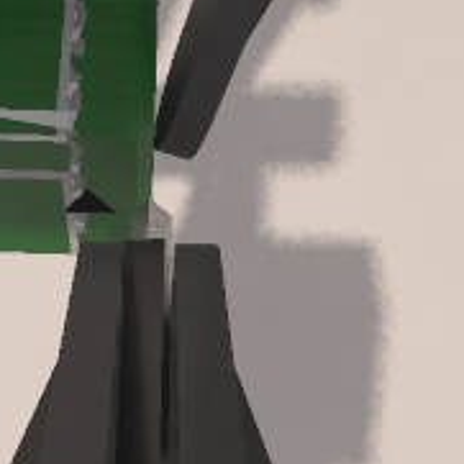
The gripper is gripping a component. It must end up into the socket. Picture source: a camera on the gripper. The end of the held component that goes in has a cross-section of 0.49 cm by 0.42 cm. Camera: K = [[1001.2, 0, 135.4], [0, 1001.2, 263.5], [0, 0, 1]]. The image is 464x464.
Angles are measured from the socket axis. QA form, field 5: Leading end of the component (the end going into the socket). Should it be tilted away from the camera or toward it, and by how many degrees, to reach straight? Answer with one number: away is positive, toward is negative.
-3.2°
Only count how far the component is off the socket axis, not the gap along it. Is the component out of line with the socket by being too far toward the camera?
Yes
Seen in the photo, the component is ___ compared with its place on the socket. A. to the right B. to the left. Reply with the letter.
A
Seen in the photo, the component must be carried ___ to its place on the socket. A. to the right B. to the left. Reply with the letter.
B
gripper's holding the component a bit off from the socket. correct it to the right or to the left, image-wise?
to the left
